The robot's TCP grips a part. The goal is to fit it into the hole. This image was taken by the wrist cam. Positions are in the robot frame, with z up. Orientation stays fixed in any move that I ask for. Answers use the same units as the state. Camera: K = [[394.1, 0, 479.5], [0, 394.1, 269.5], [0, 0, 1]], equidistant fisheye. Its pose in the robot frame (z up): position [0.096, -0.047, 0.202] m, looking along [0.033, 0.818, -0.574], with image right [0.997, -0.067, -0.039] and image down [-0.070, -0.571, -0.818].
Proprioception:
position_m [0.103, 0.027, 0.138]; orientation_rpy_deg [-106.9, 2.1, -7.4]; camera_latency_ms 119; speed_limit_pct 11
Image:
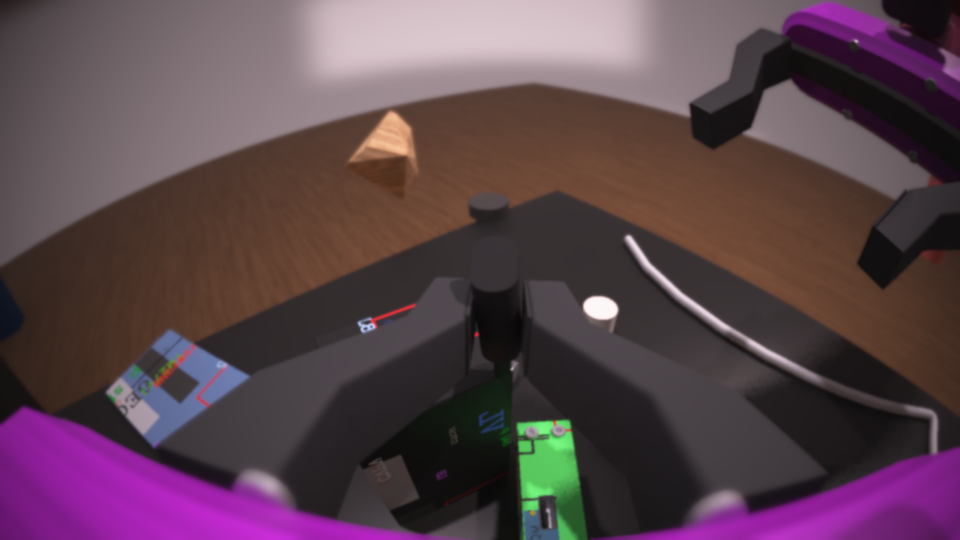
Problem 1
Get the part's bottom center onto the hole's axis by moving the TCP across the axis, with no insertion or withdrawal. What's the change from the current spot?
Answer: [0.013, -0.028, 0.000]

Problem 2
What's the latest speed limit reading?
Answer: 11%

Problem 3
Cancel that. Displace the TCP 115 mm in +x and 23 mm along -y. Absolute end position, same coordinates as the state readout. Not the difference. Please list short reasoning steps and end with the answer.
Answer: Now at [0.103, 0.027, 0.138]
Move by [0.115, -0.023, 0.000]
x: 0.103 + 0.115 = 0.218
y: 0.027 - 0.023 = 0.004
z: 0.138 + 0.000 = 0.138
=> [0.218, 0.004, 0.138]
